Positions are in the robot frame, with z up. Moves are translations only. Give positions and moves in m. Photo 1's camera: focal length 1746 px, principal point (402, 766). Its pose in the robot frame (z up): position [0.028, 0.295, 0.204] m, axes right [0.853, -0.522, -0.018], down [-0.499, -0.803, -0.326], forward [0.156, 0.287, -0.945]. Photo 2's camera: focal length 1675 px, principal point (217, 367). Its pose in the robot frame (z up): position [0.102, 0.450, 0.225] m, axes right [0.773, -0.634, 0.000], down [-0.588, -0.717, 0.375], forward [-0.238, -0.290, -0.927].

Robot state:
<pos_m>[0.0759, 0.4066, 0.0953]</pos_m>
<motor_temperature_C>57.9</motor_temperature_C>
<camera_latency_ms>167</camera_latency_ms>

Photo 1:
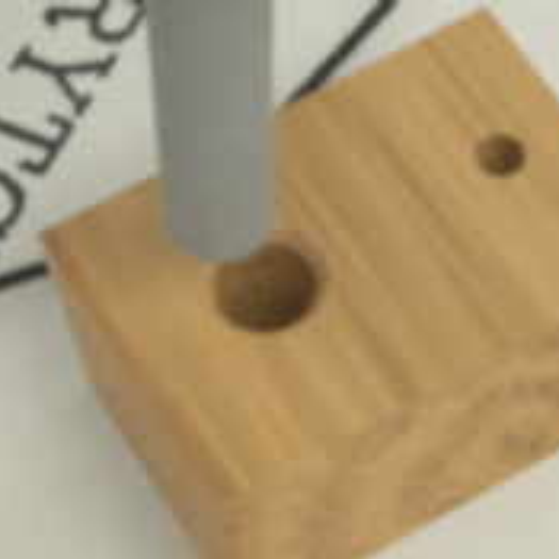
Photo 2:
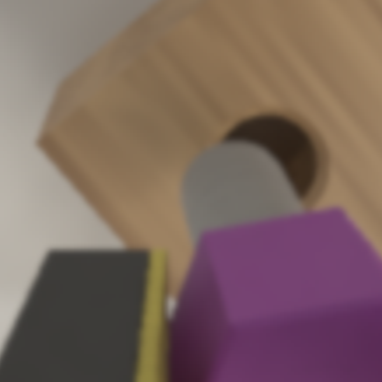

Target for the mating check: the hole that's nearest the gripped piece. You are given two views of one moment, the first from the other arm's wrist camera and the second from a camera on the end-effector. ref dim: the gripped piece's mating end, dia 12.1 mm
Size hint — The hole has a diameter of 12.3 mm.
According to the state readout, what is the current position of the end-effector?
[0.0759, 0.4066, 0.0953]
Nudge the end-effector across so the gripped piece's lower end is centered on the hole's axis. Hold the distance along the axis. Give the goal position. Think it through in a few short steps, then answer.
Now at [0.0759, 0.4066, 0.0953]
Move by [0.0033, -0.0025, 0.0000]
x: 0.0759 + 0.0033 = 0.0792
y: 0.4066 - 0.0025 = 0.4041
z: 0.0953 + 0.0000 = 0.0953
Final answer: [0.0792, 0.4041, 0.0953]
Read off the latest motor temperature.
57.9 C
